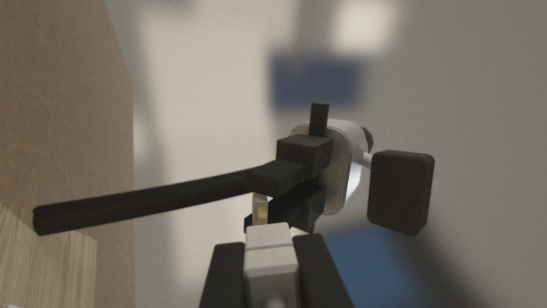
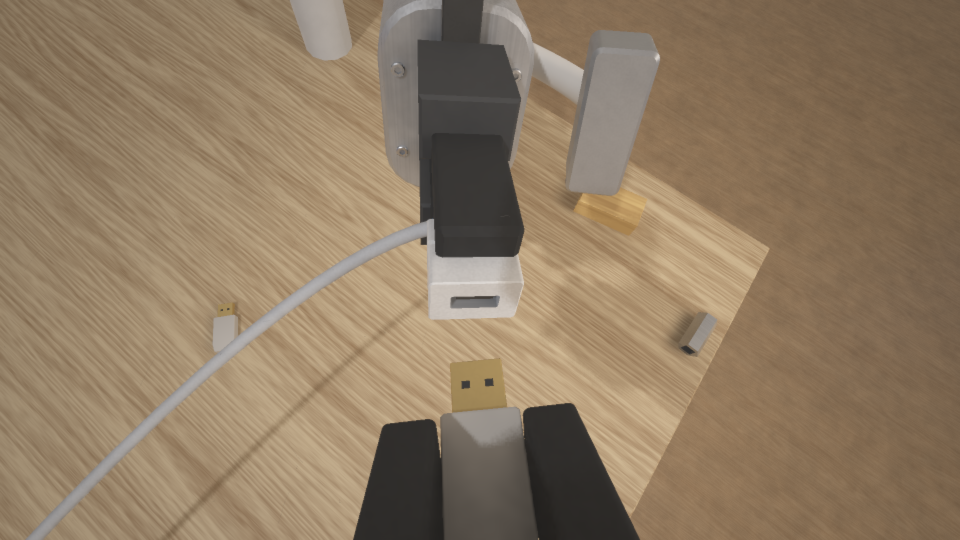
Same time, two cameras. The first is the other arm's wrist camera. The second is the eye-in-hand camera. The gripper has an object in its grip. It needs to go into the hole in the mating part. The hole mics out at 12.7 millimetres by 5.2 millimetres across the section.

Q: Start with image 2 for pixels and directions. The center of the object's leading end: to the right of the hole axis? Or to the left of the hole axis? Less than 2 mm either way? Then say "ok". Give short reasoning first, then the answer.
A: Tip at (475, 364), hole at (474, 302)
Gap along the axis ≈ 16.2 mm
Pushed straight in, it lands at (469, 307)
Its miss has a component of 5.5 px to the left
Scale that way ≈ 3.85 px/mm
Offset = 5.5 / 3.85 = 1.4 mm
=> ok
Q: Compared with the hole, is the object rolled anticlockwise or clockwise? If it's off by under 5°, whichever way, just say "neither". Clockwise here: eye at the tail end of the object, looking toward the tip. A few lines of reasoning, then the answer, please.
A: Across its tip, its midline runs from (450, 366) to (500, 361)
Matched to the hole, that would run from (450, 365) to (500, 363)
So it's rolled about 8° anticlockwise
=> anticlockwise
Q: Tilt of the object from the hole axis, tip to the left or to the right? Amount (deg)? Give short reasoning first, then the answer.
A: Tip at (475, 364)
30 mm back along its center line: (488, 508)
If it were straight, that would be at (490, 507)
The difference has a component of 2.5 px to the left
At about 5.21 px/mm, that's 2.5 / 5.21 = 0.5 mm
Its tail end leans asin(0.5 / 30) = 1° that way, so its tip points to the right
=> right, 1°
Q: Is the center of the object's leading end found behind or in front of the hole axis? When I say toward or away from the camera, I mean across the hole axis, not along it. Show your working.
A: Image 2: tip at (475, 364), hole at (474, 302)
Image 1: tip at (262, 229), hole at (269, 250)
Let g be the gap along the axis, d the offset away from image 2's camera, and s the offset to the right in image 2
s ≈ -1.4 mm
In image 2 it looks 14.6 mm out along the axis: 0.82 g + 0.57 d = 14.6
In image 1 it looks -2.4 mm across the axis (right is positive): -0.99 d + 0.15 s = -2.4
Solving: g = 16.3 mm, d = 2.2 mm
=> behind
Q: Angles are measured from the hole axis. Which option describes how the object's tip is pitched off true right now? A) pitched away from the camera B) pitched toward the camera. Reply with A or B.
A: B
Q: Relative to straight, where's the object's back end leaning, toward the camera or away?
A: It's leaning away from the camera.
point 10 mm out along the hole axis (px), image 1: (267, 235)
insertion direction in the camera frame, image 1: [0.08, 0.26, -0.96]
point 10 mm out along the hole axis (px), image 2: (478, 335)
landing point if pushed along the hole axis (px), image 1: (263, 253)
